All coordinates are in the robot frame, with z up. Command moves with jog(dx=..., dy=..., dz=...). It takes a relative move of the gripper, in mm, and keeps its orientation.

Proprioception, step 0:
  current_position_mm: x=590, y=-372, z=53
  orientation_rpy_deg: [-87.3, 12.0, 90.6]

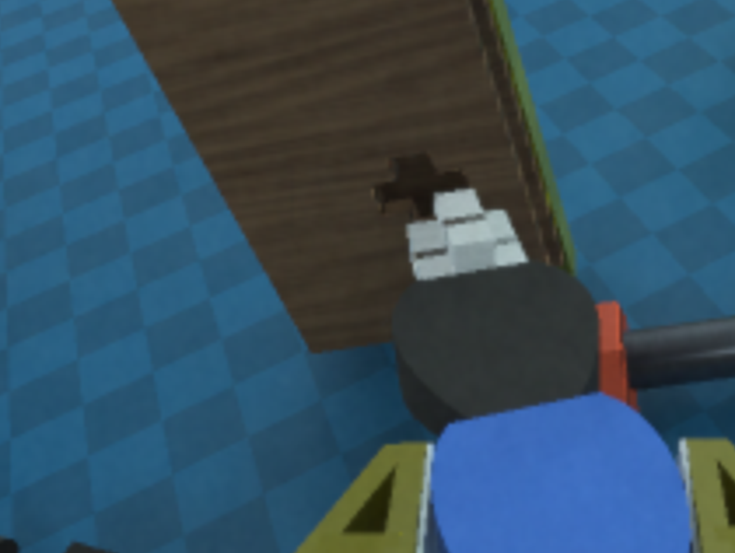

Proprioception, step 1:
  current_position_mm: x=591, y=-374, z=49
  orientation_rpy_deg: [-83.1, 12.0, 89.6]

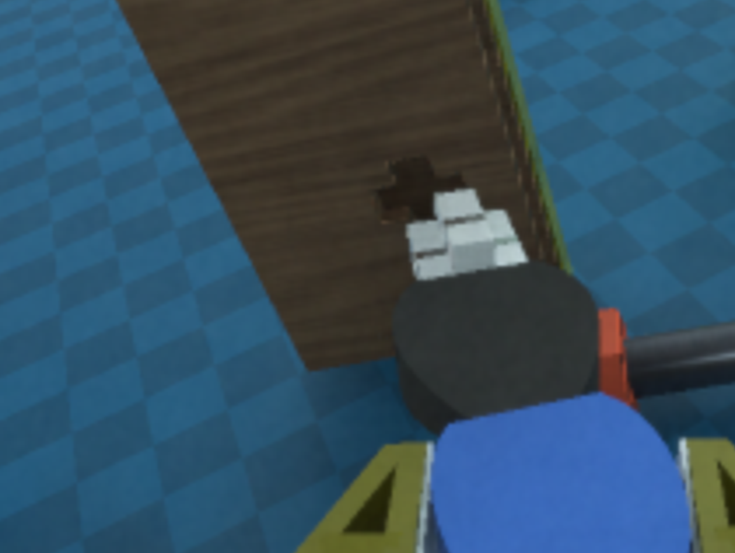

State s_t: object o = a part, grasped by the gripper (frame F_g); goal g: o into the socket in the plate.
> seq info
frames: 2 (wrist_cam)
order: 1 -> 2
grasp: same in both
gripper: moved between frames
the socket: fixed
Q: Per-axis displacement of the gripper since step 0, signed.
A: x=1, y=-2, z=-4
